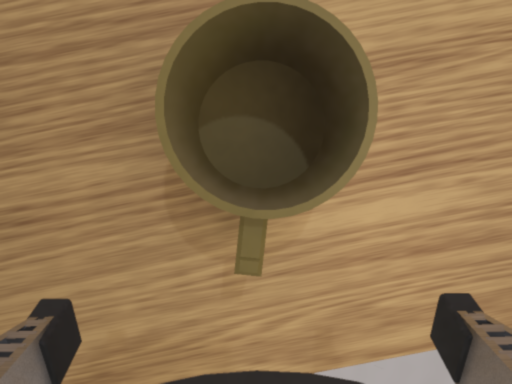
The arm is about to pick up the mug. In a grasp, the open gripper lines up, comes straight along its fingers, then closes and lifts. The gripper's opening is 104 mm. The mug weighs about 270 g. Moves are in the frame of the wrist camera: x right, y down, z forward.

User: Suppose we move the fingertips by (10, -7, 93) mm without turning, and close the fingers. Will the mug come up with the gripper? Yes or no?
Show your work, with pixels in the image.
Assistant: Open fingertips: (176, 250) and (375, 247)
Their height above the table: 53 mm
Way in: clear.
The fingers overlap it by 29 mm from their tips.
Width at the pads: 12 mm
Once gripped, the pads press on it head-on.
Weight: about 270 g
Center of mass: (261, 131)
The pads can hold that.
Answer: Yes
